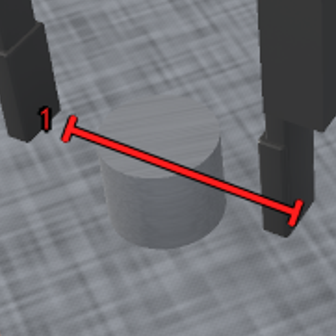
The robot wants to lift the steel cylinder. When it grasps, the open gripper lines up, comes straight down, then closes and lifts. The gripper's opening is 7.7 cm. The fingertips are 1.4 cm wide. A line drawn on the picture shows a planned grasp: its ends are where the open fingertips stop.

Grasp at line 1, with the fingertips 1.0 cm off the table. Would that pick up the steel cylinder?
Yes.
